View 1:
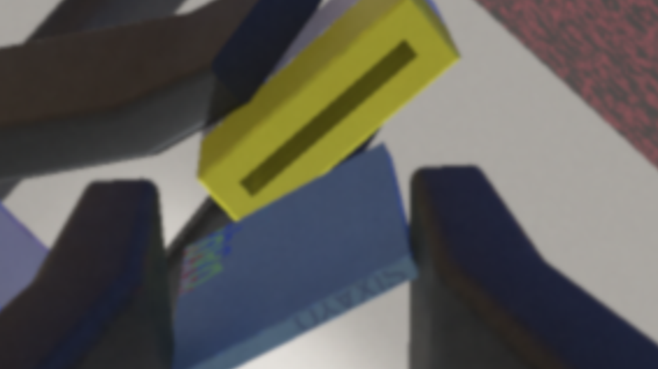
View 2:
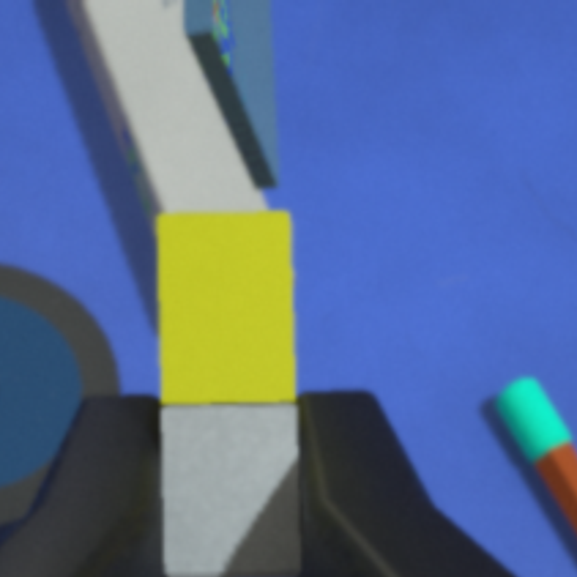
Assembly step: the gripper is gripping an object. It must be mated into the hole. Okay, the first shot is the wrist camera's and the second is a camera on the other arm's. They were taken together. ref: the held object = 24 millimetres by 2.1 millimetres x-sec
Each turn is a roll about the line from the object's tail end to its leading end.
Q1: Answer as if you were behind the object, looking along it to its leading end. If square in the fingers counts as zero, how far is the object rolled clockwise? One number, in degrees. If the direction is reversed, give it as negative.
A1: -27
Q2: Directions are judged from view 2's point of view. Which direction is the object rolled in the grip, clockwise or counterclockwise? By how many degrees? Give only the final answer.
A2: 27 degrees clockwise
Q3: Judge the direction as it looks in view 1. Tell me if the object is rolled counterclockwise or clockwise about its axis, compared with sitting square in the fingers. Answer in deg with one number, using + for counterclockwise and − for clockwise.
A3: 27
